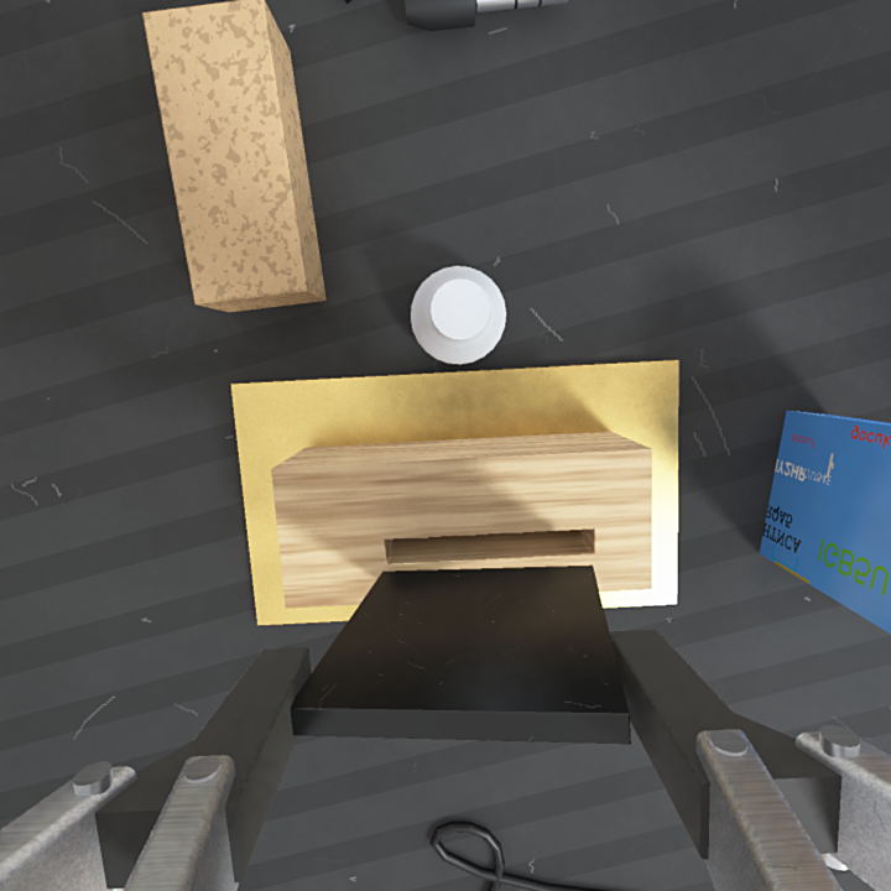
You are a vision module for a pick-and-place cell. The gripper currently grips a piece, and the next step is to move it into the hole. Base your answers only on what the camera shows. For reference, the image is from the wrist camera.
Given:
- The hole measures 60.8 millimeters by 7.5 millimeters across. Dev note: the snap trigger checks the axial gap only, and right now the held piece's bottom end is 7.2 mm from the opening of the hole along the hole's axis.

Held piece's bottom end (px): (485, 577)
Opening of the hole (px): (490, 546)
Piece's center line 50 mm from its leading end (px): (460, 681)
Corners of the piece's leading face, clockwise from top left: (383, 570), (592, 564), (593, 584), (385, 588)
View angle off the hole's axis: 20°
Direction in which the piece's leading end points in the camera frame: [0.16, -0.17, 0.97]
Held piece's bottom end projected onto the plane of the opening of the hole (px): (483, 567)
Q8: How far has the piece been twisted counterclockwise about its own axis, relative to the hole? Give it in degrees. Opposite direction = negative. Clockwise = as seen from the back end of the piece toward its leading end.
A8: 2
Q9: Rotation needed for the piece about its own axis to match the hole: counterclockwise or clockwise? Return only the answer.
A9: Clockwise
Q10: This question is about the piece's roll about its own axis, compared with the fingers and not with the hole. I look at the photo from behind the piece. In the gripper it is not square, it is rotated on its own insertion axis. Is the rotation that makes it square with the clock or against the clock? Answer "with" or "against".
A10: with
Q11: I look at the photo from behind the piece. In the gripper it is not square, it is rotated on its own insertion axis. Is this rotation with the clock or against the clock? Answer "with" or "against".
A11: against
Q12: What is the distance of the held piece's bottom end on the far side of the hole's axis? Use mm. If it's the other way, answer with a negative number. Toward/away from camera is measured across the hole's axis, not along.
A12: 6
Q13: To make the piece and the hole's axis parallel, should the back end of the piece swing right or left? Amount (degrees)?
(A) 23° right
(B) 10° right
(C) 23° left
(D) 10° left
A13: B
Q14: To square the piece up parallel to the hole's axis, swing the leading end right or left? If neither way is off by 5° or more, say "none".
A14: Left
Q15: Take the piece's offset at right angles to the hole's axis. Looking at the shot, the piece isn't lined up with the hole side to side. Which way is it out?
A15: Left
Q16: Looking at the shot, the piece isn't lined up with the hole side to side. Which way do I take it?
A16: Right
